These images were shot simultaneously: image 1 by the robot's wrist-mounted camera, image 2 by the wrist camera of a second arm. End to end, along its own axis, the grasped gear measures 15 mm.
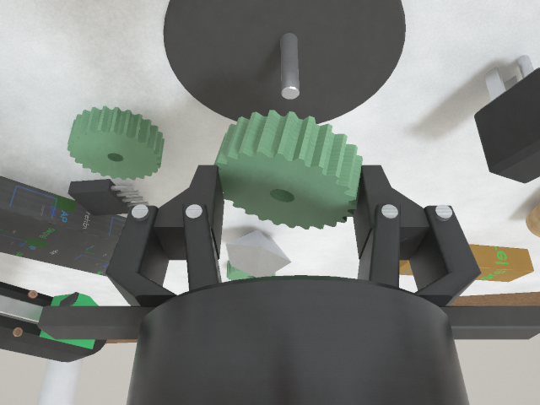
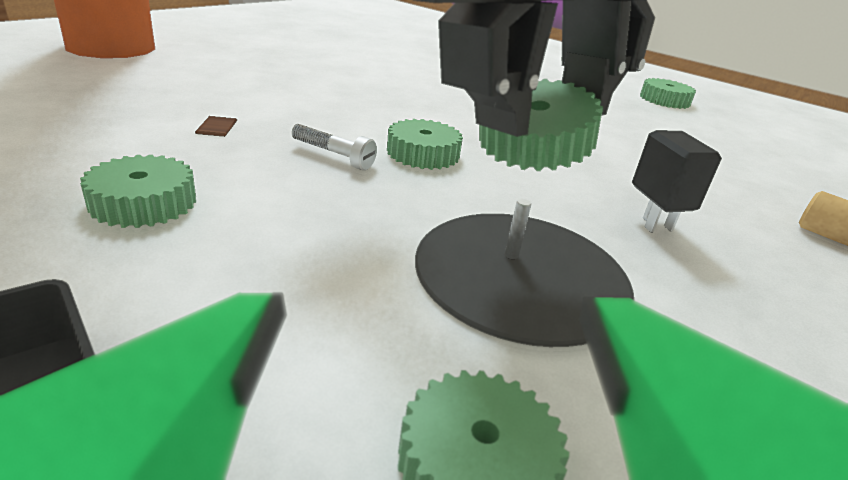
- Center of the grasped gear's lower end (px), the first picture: [292, 158]
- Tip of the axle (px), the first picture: [290, 94]
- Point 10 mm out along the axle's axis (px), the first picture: [290, 115]
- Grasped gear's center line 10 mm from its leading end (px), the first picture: [285, 183]
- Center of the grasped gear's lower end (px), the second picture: [537, 138]
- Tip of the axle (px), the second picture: [524, 201]
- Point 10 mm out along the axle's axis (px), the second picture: [529, 181]
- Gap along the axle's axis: 29.1 mm
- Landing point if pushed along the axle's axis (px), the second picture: [522, 200]
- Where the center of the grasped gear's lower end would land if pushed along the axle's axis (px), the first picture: [290, 92]
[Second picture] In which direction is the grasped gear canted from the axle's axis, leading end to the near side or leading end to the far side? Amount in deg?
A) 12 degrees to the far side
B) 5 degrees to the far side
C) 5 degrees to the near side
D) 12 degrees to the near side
A
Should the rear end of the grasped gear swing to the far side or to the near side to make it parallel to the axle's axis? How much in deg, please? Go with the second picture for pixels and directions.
12 degrees to the far side
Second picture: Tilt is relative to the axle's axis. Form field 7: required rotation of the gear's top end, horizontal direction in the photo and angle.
Right, 8°
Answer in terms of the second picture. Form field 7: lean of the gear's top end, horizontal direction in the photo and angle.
Left, 8°
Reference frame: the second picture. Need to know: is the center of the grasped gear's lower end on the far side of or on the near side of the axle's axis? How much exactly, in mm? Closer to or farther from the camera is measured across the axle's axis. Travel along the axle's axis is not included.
0.6 mm to the far side
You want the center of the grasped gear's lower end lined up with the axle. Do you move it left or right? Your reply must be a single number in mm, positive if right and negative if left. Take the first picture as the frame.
0.0
